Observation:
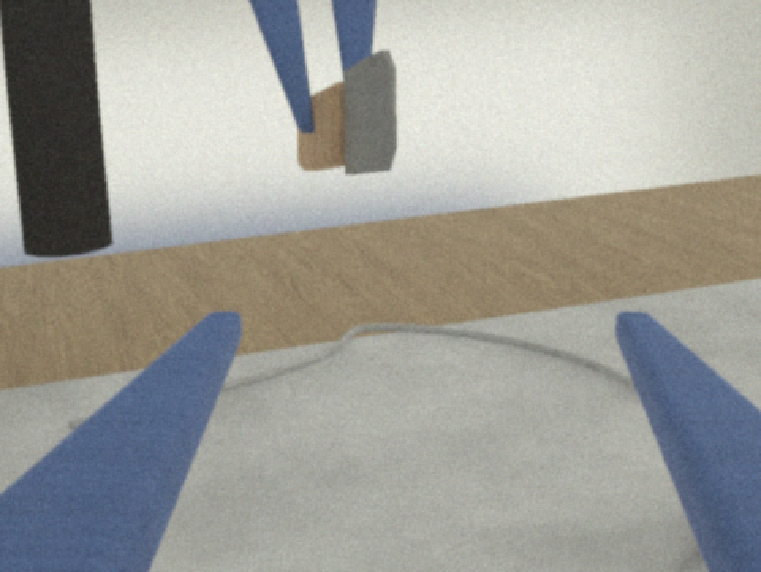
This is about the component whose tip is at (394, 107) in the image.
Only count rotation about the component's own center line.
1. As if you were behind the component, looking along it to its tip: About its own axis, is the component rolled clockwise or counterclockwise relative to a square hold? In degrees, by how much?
counterclockwise, 5°
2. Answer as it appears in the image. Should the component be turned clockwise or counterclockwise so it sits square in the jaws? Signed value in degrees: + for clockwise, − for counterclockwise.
-5
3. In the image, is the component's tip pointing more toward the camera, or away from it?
toward
